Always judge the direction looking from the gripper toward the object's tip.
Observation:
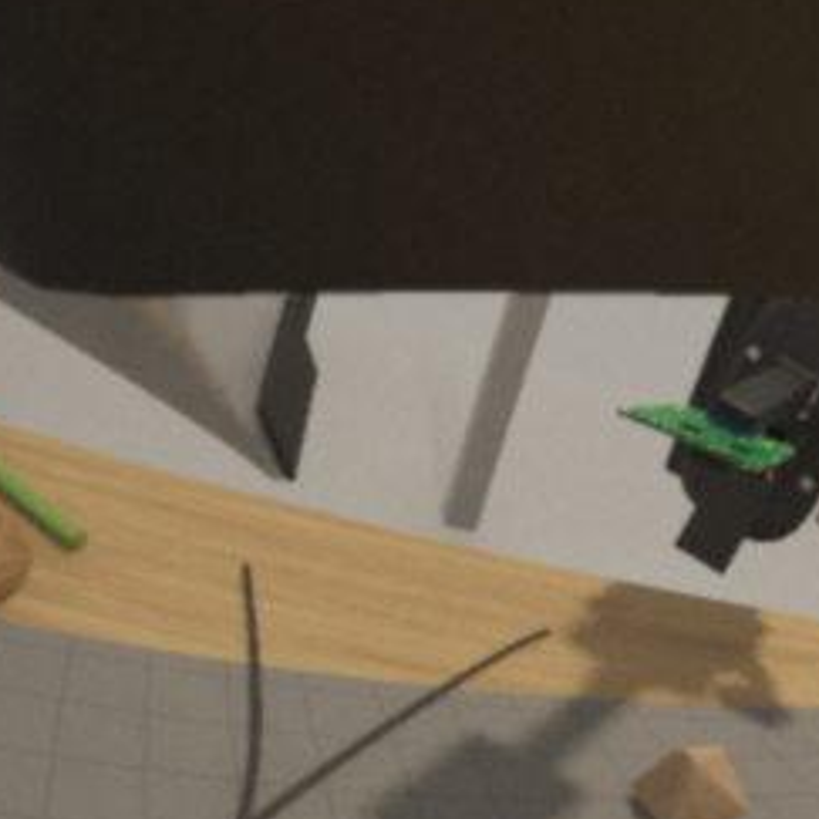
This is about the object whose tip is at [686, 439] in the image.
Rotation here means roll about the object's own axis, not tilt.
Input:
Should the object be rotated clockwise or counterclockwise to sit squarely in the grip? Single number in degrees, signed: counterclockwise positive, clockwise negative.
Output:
8.5
